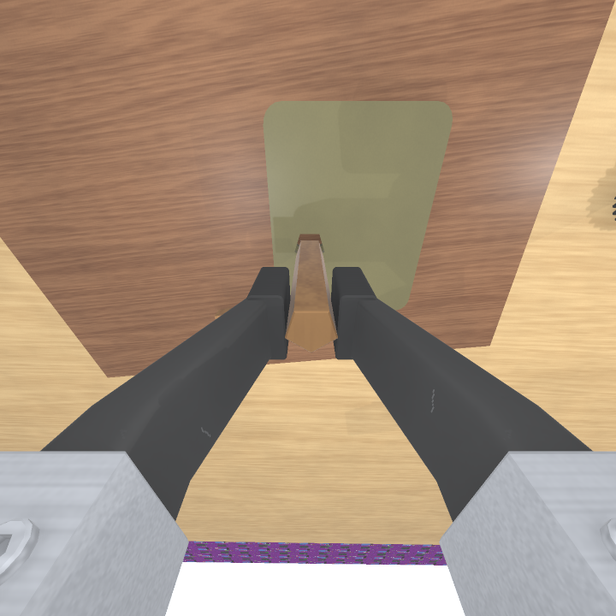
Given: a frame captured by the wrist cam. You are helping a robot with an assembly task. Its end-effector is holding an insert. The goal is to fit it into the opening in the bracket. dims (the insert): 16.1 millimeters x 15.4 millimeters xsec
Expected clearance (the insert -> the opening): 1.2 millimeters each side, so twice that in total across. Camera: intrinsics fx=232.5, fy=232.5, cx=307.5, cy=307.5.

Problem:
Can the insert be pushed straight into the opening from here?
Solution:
Yes. It's lined up and straight, so push it straight in.
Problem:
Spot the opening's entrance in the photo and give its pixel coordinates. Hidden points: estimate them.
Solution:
(309,247)
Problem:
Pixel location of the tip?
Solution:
(309,251)
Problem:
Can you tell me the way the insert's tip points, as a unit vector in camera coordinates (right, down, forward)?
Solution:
[0.00, -0.50, 0.86]
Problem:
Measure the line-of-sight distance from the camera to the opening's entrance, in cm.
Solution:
15.0 cm
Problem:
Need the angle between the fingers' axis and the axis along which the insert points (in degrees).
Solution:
0 degrees
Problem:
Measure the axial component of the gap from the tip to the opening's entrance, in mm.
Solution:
10 mm
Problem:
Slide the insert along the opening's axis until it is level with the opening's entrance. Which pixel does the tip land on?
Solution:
(309,247)
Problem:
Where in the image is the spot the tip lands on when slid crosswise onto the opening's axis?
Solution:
(309,251)
